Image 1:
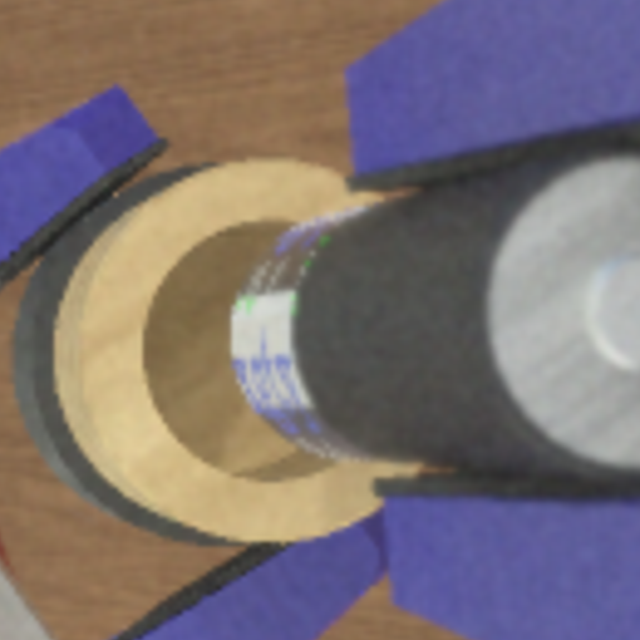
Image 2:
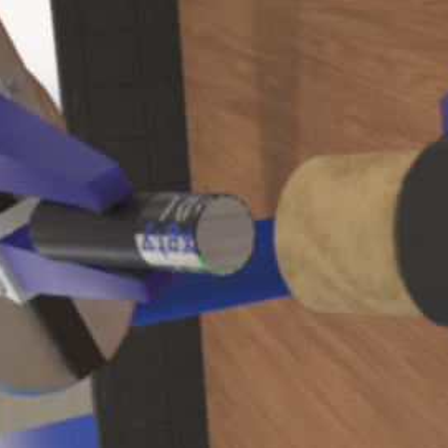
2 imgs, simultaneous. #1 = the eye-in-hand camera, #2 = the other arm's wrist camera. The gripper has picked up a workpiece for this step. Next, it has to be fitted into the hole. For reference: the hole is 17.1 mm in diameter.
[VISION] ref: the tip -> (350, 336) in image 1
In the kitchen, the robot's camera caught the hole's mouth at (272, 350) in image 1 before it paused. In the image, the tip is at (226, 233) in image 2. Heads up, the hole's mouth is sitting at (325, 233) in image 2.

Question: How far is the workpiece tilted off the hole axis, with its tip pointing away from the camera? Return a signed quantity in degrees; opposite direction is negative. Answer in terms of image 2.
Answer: -3
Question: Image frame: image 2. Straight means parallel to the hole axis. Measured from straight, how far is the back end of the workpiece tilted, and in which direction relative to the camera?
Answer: 3°, away from the camera
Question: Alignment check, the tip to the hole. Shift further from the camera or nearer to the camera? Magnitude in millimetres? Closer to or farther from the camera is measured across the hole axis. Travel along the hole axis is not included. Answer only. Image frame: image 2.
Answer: nearer, 1.2 mm
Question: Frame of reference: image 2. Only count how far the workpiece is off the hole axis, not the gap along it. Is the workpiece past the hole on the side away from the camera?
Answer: Yes
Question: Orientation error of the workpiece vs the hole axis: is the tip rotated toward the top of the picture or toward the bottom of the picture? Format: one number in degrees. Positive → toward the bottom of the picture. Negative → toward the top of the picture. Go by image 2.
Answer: +2
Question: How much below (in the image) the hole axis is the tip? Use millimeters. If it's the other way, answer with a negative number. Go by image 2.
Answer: -0.2
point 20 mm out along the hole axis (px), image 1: (322, 346)
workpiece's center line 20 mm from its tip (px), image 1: (443, 328)
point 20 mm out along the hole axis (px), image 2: (235, 234)
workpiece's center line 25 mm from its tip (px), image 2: (136, 229)
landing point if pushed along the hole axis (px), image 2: (330, 232)
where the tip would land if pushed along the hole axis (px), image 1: (288, 341)
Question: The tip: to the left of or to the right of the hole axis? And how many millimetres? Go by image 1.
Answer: right, 1.1 mm
